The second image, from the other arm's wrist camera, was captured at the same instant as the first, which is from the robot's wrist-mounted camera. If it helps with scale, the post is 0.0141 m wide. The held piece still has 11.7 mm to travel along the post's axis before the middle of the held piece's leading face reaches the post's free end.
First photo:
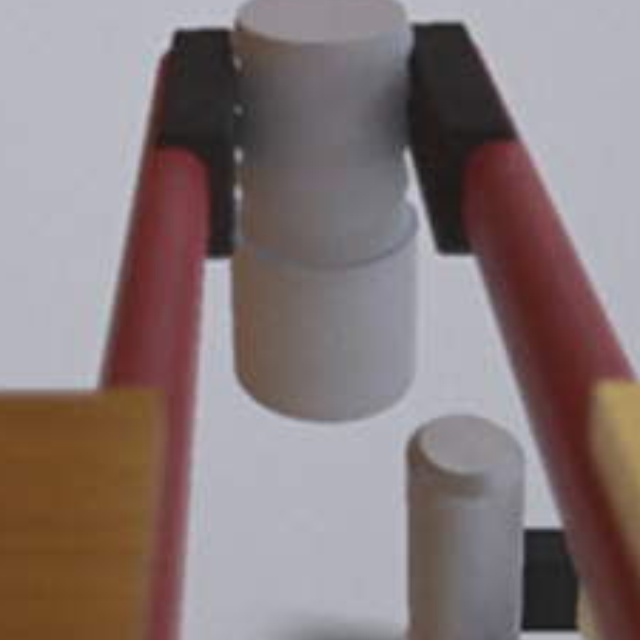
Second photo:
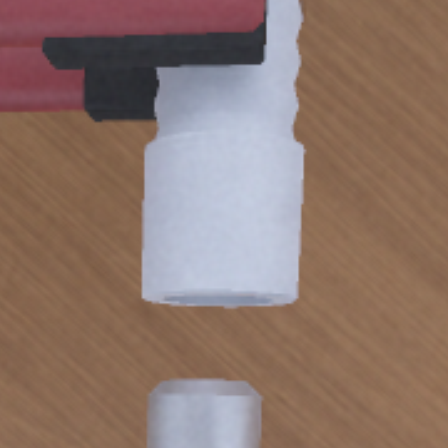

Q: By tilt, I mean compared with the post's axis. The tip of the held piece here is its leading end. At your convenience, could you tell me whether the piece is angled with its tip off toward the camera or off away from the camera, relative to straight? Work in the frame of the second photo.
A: Away
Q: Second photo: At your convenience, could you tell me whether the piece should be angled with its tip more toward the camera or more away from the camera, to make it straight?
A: Toward
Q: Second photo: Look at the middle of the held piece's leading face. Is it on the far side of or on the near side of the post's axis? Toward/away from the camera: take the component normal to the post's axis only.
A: far side
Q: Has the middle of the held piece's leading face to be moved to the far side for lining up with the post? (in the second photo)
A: no
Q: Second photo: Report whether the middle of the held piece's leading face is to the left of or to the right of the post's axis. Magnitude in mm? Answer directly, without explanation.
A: 2 mm right
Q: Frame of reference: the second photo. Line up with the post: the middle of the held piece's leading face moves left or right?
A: left
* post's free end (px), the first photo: (464,442)
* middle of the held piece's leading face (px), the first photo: (324,364)
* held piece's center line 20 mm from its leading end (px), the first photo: (322,213)
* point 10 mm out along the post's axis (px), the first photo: (465,373)
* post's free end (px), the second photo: (205,381)
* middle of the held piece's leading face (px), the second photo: (218,300)
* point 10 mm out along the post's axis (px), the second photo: (207,298)
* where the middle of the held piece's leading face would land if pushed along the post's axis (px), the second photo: (216,386)
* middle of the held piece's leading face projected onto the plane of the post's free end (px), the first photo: (327,446)
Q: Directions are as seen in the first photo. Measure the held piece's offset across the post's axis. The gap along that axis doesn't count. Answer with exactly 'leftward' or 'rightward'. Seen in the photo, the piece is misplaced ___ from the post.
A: leftward
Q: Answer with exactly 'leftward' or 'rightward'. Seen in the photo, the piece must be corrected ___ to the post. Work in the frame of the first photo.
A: rightward
